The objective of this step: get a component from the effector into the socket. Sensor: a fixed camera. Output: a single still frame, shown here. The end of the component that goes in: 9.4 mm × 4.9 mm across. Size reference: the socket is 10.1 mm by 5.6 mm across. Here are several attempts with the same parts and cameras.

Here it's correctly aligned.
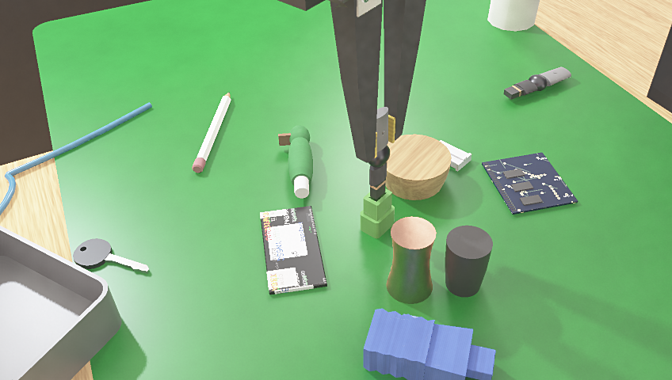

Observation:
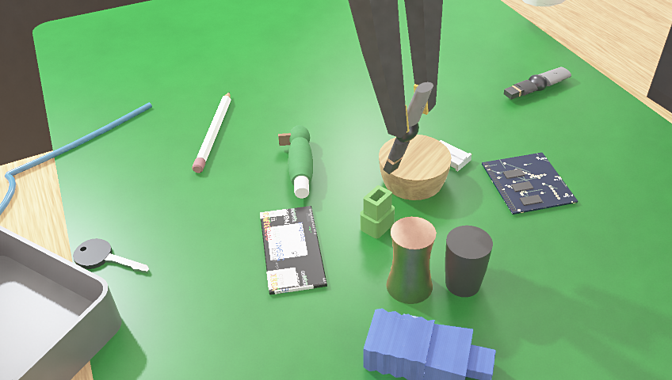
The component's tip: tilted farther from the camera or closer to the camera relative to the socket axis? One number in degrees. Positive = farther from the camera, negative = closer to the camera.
+1
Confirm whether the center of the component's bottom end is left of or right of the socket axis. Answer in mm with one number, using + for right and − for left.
+7.3
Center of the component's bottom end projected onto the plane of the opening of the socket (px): x=389, y=194
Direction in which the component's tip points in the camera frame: [-0.25, 0.70, 0.67]
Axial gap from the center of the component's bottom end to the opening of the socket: 20.7 mm

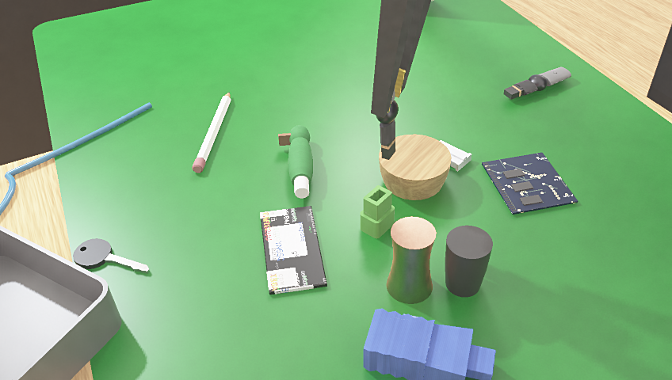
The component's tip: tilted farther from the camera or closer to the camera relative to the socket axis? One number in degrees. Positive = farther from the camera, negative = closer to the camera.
-2
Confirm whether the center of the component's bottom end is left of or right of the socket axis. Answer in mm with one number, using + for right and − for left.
+6.1
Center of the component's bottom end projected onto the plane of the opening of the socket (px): x=387, y=189
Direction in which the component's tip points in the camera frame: [0.08, 0.77, 0.64]
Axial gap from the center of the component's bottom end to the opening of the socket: 28.5 mm

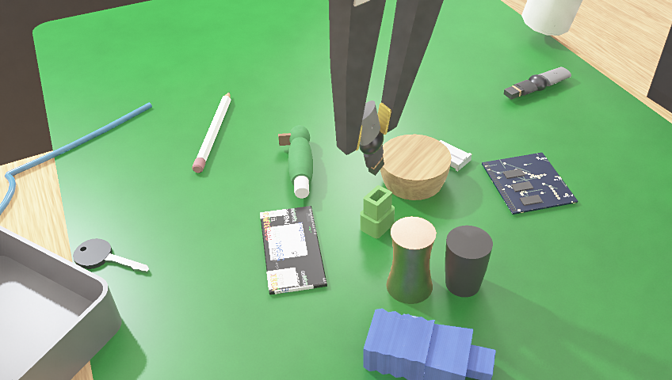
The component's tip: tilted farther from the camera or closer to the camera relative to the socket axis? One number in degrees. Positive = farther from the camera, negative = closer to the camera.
+21
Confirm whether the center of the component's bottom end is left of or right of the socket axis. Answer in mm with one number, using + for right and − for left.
-1.0
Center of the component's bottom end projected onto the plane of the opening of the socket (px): x=376, y=196
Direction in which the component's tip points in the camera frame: [0.15, 0.45, 0.88]
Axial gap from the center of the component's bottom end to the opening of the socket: 23.0 mm
